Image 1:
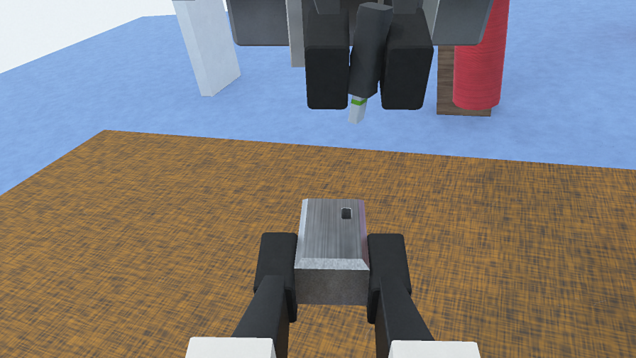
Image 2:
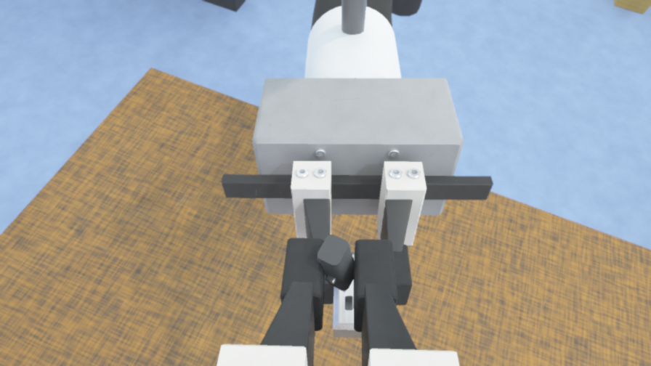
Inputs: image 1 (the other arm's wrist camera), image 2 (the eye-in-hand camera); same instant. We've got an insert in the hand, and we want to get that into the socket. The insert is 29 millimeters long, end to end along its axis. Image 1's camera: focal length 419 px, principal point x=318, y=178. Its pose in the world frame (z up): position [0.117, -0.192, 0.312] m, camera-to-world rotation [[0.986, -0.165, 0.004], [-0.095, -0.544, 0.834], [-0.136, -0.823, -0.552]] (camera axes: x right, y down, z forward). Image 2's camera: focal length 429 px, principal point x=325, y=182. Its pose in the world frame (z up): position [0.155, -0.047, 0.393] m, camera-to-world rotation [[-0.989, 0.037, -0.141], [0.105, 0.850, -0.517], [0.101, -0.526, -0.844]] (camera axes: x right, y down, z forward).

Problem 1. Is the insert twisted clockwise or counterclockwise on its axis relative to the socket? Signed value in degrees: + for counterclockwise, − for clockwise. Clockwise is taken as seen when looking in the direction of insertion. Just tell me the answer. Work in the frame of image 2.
-27.1

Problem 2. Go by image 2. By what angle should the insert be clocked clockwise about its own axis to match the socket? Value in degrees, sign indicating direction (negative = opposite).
-27.1

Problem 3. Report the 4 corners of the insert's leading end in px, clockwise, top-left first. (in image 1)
x=347, y=121, x=355, y=115, x=364, y=118, x=356, y=124

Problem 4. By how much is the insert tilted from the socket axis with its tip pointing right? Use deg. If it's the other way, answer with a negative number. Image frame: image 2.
+7.4

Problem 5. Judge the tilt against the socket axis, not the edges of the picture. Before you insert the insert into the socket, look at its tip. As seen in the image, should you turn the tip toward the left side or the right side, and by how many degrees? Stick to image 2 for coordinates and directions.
The left side, 7.4 degrees

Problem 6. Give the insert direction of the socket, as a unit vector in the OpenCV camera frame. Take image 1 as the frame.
[0.01, 0.84, 0.55]

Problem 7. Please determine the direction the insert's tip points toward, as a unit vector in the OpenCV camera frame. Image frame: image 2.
[0.15, 0.51, 0.85]

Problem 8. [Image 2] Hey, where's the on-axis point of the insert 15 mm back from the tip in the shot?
x=339, y=268

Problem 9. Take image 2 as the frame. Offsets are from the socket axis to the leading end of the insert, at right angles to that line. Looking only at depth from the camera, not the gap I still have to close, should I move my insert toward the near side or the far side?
Toward the far side.

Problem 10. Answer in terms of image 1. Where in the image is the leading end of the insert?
x=355, y=120

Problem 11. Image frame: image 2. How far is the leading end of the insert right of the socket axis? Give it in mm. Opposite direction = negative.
-1.7

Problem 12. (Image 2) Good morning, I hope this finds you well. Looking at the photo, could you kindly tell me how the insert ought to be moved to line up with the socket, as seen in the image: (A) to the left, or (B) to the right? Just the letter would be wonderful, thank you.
B

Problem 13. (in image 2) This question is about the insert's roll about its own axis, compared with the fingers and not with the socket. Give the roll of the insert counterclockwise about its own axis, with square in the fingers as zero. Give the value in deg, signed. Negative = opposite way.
-27.1

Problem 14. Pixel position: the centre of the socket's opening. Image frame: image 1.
x=346, y=213

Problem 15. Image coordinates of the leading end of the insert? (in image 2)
x=345, y=283

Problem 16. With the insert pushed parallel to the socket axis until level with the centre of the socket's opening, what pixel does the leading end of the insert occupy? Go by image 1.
x=352, y=209

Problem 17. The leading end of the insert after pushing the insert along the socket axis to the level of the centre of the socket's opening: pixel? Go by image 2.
x=344, y=308

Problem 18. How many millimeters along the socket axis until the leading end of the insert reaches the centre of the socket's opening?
30.1 mm

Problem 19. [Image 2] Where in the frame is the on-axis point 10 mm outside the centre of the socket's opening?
x=349, y=295

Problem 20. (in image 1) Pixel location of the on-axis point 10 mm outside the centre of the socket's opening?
x=347, y=186

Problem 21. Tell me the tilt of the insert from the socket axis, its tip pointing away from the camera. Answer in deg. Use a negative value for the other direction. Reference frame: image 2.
+0.9

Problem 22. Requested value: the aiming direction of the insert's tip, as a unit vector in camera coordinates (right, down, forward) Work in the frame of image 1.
[-0.12, 0.83, 0.54]

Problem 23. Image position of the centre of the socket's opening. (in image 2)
x=348, y=302

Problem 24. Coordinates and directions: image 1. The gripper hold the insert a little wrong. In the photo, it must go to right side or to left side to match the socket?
Left side

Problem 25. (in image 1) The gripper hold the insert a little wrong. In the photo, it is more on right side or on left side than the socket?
Right side
